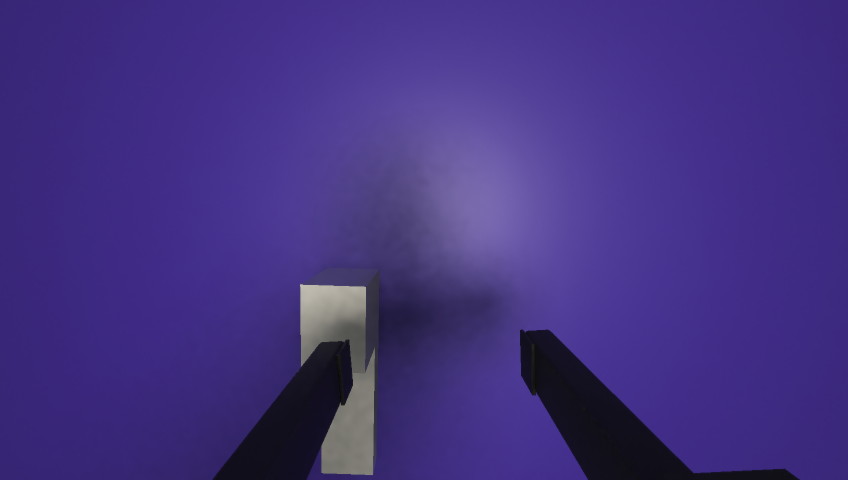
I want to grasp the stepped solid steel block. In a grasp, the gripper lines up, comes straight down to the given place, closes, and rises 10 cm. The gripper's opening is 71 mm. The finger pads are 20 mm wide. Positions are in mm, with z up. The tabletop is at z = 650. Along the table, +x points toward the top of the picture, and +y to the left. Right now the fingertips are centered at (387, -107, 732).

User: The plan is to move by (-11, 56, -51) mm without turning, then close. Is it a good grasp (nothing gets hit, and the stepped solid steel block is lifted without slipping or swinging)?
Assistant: Yes

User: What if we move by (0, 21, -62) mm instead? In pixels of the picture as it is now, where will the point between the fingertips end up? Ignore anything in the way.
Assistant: (399, 309)

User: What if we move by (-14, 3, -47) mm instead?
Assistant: (428, 341)

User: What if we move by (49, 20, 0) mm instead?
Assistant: (386, 242)

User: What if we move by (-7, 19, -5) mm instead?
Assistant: (392, 367)
